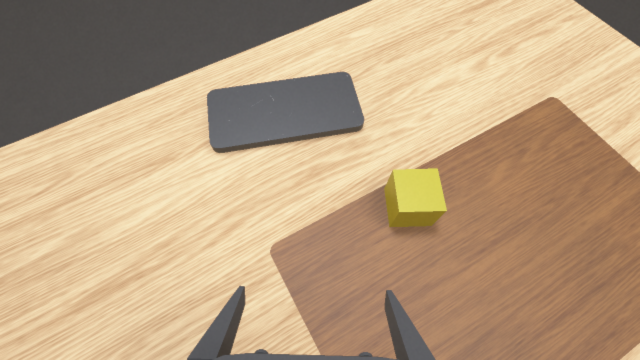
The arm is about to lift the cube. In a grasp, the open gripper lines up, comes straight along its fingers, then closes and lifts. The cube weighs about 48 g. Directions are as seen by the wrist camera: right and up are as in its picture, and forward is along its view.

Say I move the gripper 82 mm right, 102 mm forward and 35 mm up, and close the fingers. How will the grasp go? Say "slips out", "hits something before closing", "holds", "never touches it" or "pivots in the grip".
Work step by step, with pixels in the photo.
Open fingertips: (377, 205) and (462, 208)
Their height above the table: 34 mm
Way in: clear.
The fingers overlap it by 7 mm from their tips.
Width at the pads: 37 mm
Once gripped, the pads press on it head-on.
Weight: about 48 g
Center of mass: (412, 198)
The pads can hold that.
Answer: holds
